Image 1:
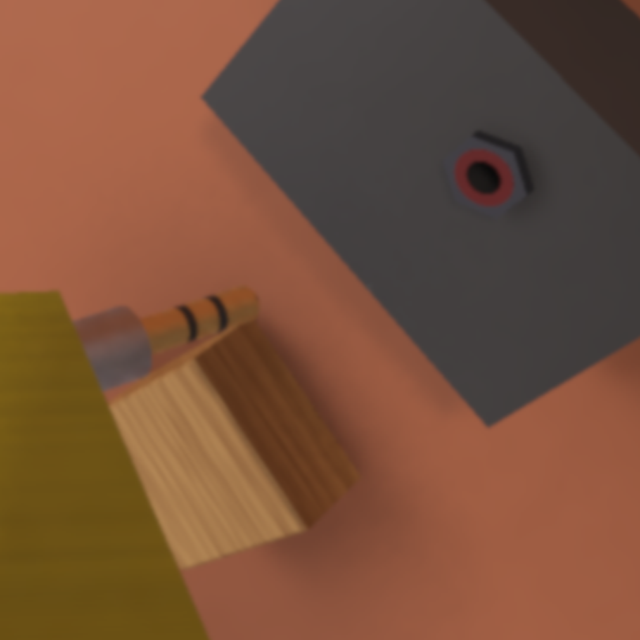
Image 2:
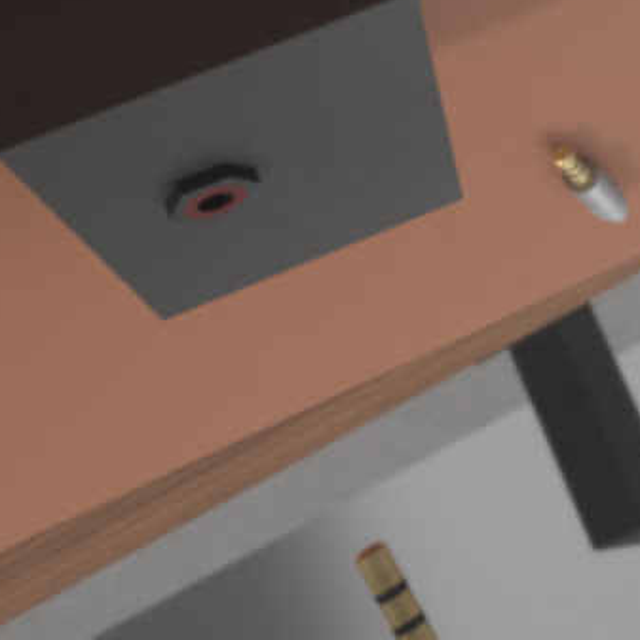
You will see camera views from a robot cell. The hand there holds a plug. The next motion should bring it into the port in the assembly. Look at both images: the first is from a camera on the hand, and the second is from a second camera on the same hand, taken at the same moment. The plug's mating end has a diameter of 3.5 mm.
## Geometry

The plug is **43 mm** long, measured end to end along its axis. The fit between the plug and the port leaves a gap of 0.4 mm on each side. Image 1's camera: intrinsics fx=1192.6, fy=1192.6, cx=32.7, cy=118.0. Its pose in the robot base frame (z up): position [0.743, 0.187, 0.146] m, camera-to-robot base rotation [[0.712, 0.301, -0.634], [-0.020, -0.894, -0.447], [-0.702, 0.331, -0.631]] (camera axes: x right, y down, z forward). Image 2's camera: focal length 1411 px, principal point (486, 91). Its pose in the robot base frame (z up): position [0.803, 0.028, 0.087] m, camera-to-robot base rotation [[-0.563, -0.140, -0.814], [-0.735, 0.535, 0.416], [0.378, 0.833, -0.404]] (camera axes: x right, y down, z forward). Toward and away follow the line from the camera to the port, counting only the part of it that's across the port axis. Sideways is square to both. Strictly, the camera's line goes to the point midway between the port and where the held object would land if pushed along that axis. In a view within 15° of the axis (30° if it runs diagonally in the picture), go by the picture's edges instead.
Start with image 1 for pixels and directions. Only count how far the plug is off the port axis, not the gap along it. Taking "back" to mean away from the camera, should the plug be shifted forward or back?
forward
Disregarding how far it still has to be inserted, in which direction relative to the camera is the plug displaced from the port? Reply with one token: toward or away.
away
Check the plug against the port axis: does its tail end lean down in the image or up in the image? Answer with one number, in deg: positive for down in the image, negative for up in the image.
-15
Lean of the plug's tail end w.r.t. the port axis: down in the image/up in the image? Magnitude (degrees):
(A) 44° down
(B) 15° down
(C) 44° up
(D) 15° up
D
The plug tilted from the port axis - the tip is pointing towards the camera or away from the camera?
Towards
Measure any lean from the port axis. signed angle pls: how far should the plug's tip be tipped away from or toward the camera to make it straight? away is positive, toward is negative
+9°
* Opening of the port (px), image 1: (483, 177)
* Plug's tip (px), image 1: (252, 301)
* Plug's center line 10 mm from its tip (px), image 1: (167, 329)
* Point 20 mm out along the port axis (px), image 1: (395, 246)
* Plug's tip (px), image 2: (368, 547)
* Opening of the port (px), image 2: (215, 201)
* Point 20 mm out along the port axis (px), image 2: (275, 373)
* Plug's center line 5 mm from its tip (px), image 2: (393, 593)
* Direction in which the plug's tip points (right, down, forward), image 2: [-0.50, -0.85, 0.14]
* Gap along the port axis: 39 mm
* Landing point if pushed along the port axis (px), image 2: (246, 206)
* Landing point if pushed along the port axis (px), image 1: (443, 161)
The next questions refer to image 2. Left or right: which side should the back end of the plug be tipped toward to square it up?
Left
